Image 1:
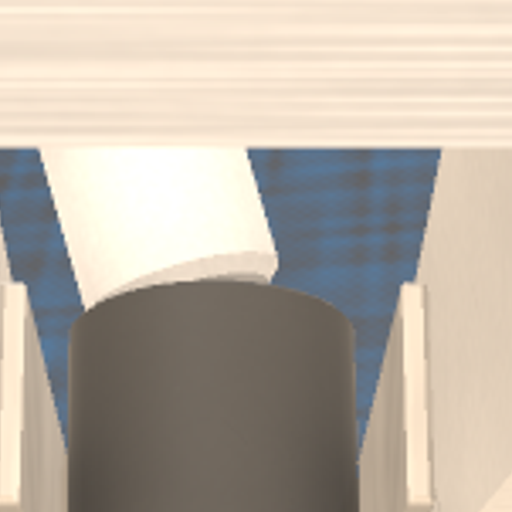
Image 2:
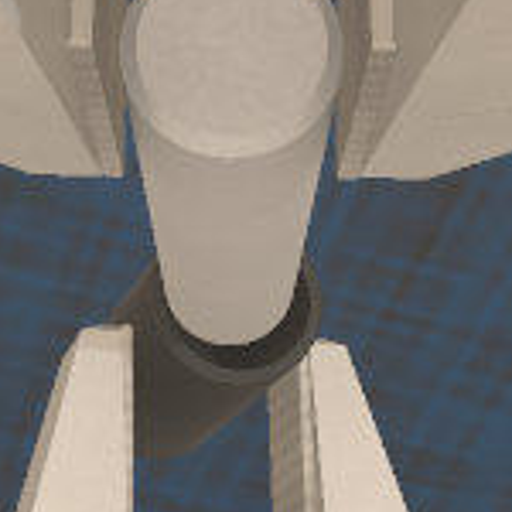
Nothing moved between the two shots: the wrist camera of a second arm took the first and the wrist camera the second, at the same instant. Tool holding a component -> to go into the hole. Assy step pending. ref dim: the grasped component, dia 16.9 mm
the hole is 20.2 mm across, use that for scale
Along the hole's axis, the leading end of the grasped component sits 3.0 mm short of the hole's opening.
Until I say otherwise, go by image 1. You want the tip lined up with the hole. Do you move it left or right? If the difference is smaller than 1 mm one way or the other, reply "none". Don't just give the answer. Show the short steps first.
Tip at (187, 305), hole at (211, 334)
Gap along the axis ≈ 3.0 mm
Pushed straight in, it lands at (187, 338)
Its miss has a component of 24.0 px left
Scale that way ≈ 11.87 px/mm
Offset = 24.0 / 11.87 = 2.0 mm
Answer: right
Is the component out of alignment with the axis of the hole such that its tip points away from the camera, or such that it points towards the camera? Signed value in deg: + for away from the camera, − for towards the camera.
+7
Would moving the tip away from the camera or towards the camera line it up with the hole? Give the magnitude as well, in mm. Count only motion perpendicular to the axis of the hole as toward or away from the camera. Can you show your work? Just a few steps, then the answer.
Image 1: tip at (187, 305), hole at (211, 334)
Image 2: tip at (229, 282), hole at (237, 296)
Let g be the gap along the axis, d the offset away from image 1's camera, and s the offset to the right in image 1
s ≈ -2.0 mm
In image 1 it looks 2.5 mm out along the axis: 0.93 g - 0.36 d = 2.5
In image 2 it looks 0.5 mm out along the axis: 0.39 g + 0.68 d + 0.62 s = 0.5
Solving: g = 3.0 mm, d = 0.8 mm
Answer: 0.8 mm towards
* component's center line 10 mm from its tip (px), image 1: (155, 194)
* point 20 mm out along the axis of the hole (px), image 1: (209, 115)
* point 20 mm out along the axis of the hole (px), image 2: (282, 249)
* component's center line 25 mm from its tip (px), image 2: (229, 244)
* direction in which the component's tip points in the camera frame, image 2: [0.02, 0.24, 0.97]
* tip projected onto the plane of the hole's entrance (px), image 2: (223, 289)
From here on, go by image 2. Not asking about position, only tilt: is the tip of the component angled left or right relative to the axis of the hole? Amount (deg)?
15° right
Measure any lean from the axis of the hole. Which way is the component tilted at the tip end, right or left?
Right
